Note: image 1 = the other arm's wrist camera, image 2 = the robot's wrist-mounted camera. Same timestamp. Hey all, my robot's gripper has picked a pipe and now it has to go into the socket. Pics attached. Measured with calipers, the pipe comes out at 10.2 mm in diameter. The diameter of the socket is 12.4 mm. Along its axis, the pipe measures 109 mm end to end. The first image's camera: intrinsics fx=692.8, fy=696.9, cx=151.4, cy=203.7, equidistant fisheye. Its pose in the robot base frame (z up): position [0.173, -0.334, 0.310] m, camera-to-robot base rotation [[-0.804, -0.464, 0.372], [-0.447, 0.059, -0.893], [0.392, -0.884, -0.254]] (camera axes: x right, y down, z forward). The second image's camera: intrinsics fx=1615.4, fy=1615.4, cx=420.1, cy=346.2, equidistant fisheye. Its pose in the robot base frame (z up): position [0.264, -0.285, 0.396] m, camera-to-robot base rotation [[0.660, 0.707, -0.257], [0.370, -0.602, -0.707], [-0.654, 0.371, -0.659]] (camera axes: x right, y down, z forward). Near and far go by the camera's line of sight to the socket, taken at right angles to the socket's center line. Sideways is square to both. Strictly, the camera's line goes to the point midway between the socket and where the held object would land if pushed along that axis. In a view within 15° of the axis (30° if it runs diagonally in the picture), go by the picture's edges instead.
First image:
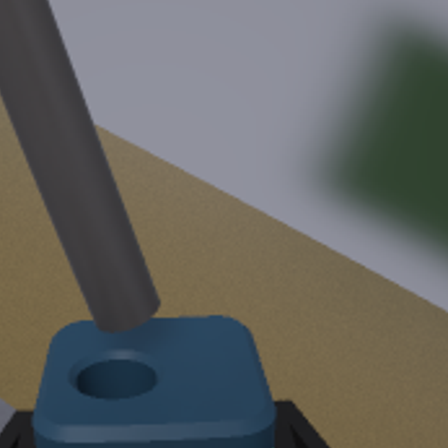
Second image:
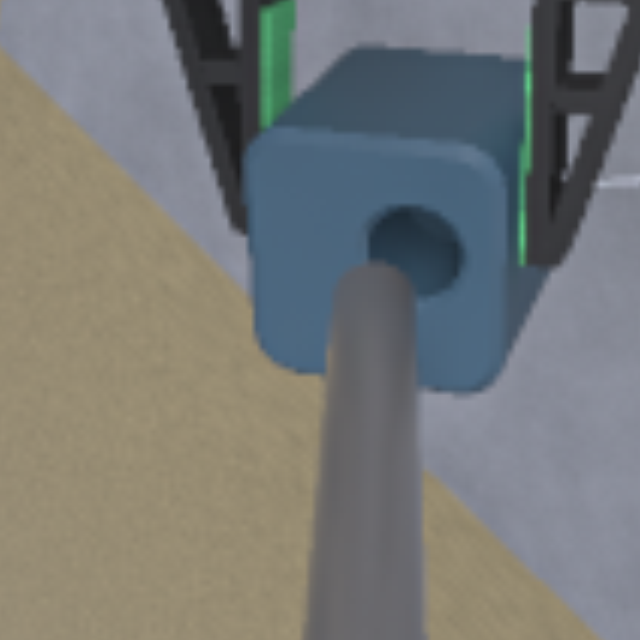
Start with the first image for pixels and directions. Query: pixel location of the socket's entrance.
[116, 373]

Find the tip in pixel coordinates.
[127, 312]

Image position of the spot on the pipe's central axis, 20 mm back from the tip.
[79, 191]

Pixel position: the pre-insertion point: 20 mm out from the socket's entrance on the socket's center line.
[108, 248]

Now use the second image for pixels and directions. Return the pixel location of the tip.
[373, 301]

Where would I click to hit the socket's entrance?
[411, 257]

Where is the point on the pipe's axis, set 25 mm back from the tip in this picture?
[371, 391]

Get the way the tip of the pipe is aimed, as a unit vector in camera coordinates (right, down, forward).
[-0.02, -0.41, 0.91]

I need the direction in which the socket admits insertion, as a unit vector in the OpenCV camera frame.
[0.27, -0.46, 0.85]

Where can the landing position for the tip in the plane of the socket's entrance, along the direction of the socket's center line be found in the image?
[395, 269]

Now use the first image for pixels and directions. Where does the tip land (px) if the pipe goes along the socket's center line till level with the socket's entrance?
[130, 366]

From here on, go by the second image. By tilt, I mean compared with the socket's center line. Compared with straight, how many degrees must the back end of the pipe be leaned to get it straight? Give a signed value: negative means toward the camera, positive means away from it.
+13°

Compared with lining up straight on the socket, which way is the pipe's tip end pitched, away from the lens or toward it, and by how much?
Away from the lens, 13°

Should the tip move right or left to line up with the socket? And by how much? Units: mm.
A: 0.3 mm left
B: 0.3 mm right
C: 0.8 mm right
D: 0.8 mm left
C

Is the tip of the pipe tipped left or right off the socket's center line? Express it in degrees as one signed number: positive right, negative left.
-12

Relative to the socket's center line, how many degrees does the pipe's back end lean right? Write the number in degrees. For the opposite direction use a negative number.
12

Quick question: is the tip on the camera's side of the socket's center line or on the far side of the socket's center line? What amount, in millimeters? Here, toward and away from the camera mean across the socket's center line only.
2.8 mm to the far side

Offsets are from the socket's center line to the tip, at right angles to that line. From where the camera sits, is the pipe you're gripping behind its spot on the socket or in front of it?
Behind
